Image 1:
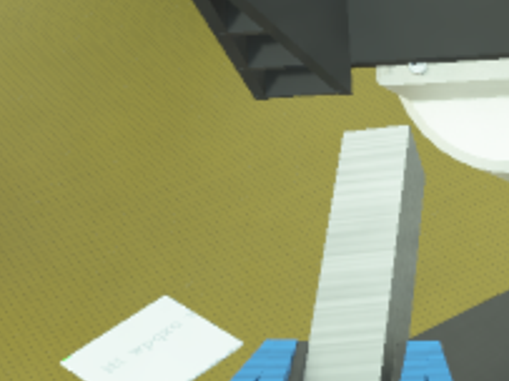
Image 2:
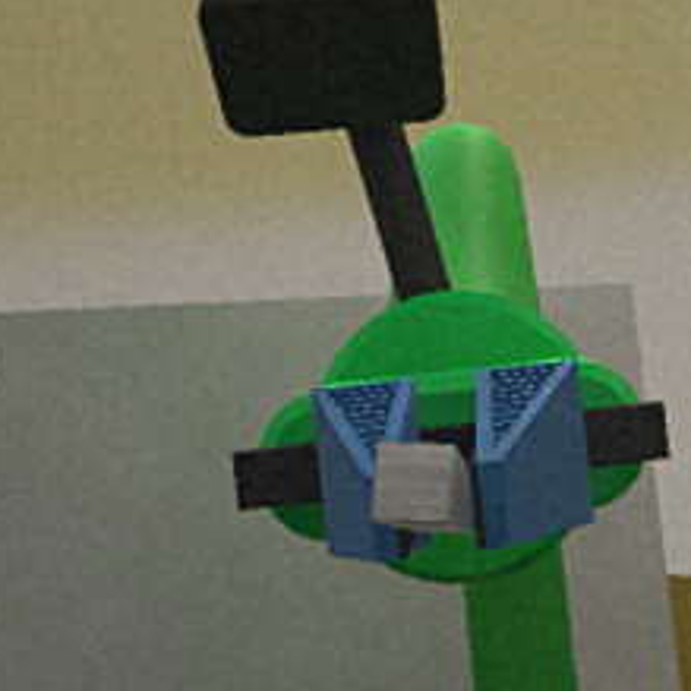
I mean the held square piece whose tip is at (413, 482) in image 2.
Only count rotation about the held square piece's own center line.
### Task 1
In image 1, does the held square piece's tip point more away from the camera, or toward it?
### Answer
Away
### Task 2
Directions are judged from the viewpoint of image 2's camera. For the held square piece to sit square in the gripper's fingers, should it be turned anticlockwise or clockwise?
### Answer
Anticlockwise
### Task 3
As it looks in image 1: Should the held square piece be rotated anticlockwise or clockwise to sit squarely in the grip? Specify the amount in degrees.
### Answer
9.2 degrees clockwise
